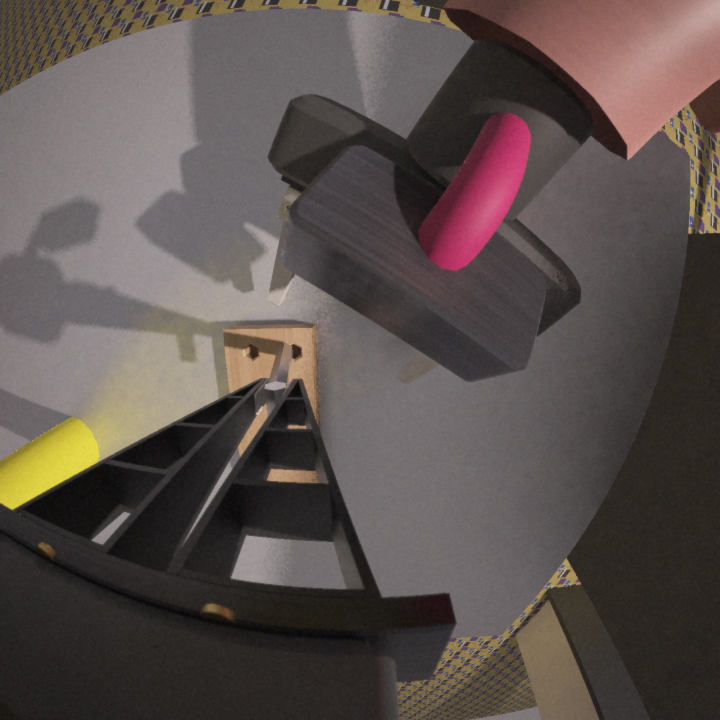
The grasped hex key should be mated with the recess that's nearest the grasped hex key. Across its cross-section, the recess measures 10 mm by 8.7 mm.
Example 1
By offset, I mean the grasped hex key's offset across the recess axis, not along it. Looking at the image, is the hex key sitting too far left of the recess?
Yes

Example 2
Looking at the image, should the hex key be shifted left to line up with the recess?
No

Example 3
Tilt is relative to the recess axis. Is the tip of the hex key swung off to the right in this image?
No.

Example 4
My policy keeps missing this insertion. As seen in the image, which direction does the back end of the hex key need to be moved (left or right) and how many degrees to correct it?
Left, 11.1 degrees

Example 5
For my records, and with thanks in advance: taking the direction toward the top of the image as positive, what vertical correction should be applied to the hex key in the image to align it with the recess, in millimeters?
-1.6 mm

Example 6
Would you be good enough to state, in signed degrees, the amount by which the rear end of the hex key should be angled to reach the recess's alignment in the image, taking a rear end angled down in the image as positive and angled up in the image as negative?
-2.8°
